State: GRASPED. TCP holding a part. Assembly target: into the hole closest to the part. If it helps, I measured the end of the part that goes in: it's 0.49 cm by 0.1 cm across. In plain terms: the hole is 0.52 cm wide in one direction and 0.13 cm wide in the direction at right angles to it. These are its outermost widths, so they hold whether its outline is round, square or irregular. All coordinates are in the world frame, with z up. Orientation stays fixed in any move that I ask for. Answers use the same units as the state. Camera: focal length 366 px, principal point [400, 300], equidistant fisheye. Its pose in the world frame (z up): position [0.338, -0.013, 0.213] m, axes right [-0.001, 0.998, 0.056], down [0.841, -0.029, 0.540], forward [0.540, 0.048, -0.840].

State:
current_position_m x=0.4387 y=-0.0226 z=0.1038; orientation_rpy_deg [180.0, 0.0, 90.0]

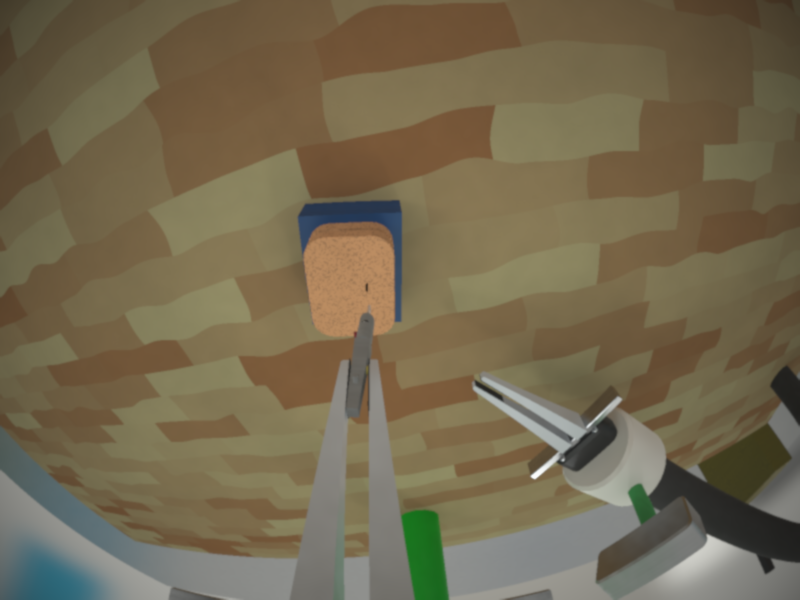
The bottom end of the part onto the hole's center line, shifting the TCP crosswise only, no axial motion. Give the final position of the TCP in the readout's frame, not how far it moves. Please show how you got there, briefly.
Now at x=0.4387 y=-0.0226 z=0.1038
Move by x=-0.0050 y=-0.0013 z=0.0000
x: 0.4387 - 0.0050 = 0.4337
y: -0.0226 - 0.0013 = -0.0239
z: 0.1038 + 0.0000 = 0.1038
=> x=0.4337 y=-0.0239 z=0.1038
